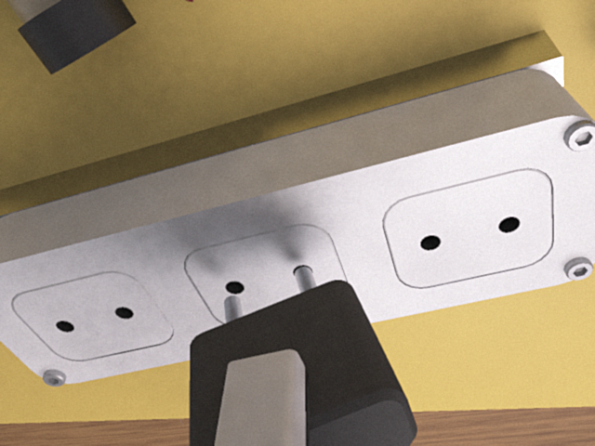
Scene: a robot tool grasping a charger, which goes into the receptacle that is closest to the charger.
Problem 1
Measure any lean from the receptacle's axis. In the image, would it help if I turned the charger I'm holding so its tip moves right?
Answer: Yes
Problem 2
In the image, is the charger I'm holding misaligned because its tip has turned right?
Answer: No
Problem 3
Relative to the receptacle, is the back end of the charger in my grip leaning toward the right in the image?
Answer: Yes
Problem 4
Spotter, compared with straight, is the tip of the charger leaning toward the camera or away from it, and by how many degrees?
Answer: Away from the camera, 12°
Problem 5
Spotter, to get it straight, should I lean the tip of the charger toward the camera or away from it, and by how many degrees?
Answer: Toward the camera, 12°
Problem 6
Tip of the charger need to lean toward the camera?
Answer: Yes
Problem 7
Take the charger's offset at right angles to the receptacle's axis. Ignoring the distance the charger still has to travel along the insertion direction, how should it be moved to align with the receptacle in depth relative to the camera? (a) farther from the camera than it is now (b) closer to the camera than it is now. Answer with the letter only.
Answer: a
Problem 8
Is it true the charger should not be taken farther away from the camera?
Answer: No
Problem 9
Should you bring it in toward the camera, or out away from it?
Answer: Out away from it
